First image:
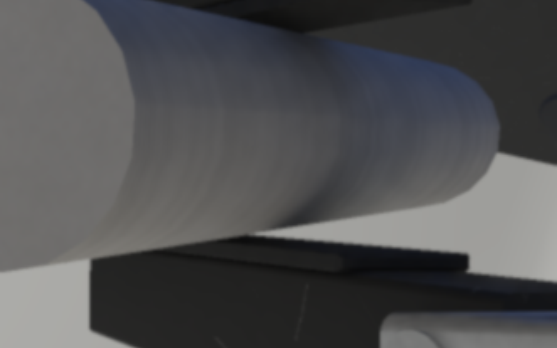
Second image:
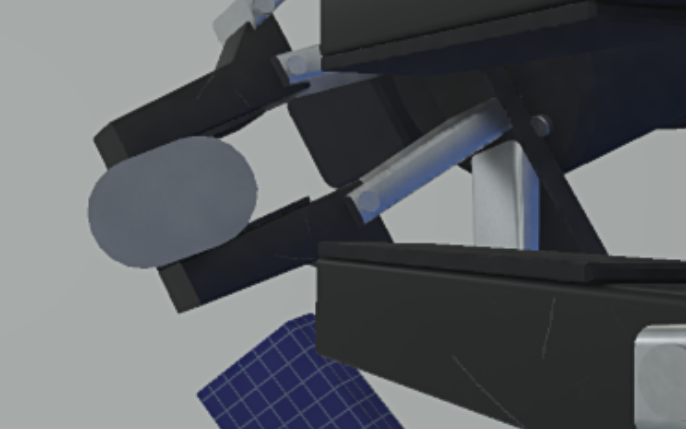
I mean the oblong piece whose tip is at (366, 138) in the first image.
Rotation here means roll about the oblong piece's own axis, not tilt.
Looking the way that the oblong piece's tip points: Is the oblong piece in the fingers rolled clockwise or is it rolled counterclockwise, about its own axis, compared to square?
Counterclockwise
